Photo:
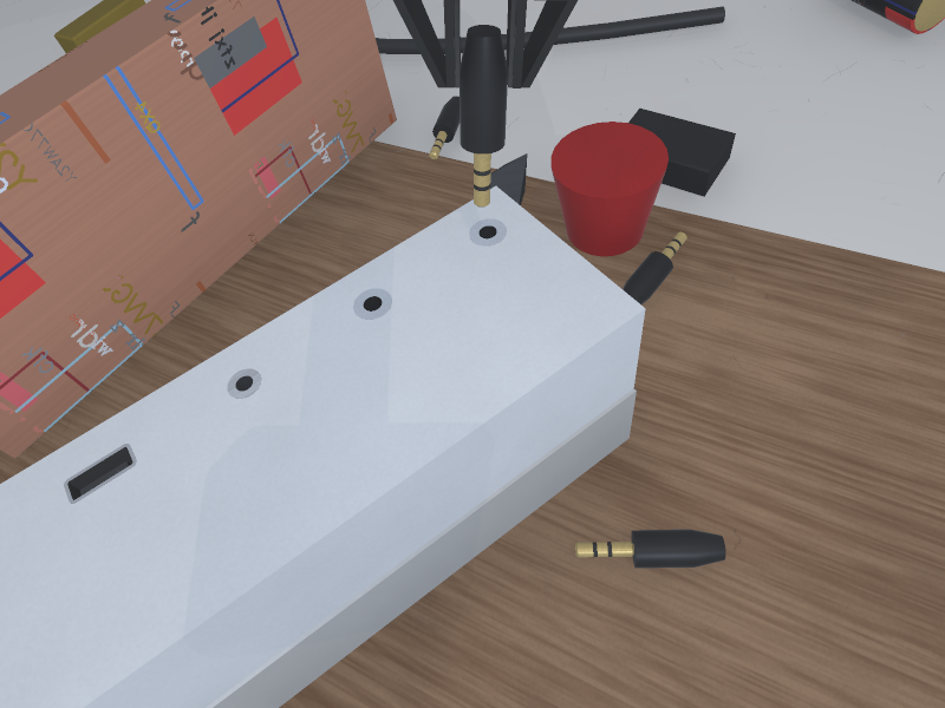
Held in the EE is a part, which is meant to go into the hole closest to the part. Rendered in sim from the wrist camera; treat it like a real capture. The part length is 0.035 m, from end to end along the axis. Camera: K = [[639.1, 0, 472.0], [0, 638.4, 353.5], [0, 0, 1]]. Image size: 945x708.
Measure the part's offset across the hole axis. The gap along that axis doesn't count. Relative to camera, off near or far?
Near
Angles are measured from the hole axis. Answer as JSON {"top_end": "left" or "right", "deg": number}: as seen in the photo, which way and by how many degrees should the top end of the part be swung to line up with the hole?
{"top_end": "left", "deg": 8}
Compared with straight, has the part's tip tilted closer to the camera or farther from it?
Closer to the camera.
